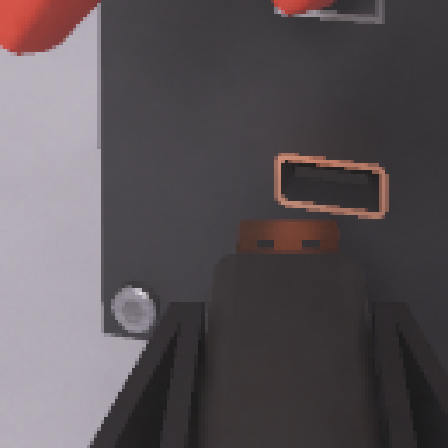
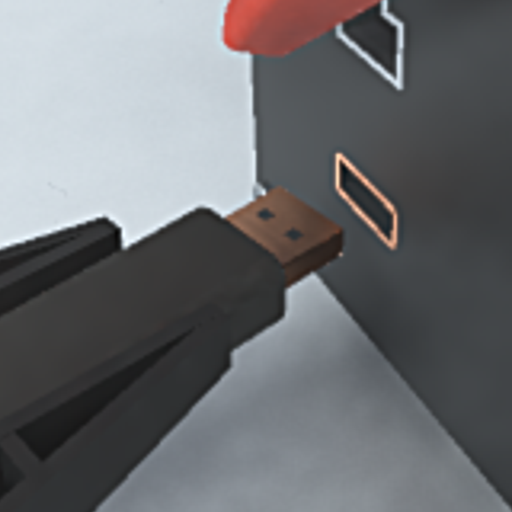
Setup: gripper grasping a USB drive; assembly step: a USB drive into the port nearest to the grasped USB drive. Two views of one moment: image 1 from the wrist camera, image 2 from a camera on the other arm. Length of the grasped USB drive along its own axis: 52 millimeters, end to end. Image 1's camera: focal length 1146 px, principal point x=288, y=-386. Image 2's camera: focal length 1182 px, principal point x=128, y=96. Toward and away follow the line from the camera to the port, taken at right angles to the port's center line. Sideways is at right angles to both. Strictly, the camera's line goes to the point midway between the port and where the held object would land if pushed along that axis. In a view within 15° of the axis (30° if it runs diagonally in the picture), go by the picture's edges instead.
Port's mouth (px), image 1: x=330, y=185
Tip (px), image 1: x=288, y=237
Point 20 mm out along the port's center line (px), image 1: x=291, y=281
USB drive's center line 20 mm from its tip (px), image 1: x=288, y=341
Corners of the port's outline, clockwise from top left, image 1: x=281, y=159, x=380, y=171, x=380, y=213, x=281, y=199
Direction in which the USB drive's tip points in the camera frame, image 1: [0.00, 0.00, 1.00]
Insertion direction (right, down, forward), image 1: [0.25, -0.04, 0.97]
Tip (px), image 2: x=311, y=218
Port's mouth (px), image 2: x=365, y=199
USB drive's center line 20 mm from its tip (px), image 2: x=193, y=289
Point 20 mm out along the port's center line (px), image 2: x=224, y=252
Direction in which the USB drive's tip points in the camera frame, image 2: [0.79, -0.38, 0.47]
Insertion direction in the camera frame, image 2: [0.92, -0.30, 0.27]
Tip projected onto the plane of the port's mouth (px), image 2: x=347, y=205
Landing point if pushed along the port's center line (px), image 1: x=299, y=212
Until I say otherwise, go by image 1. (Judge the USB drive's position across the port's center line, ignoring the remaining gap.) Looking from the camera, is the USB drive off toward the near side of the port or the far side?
Far side
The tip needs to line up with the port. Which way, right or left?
Right
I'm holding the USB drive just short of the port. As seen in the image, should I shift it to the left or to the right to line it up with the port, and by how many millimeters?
To the right, 2.3 mm
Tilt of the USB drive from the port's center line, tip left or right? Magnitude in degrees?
12 degrees left
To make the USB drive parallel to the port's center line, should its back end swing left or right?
Left
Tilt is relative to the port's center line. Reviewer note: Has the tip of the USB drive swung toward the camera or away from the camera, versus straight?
The tip has swung 8° away from the camera.
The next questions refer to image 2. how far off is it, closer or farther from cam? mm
farther, 5.7 mm
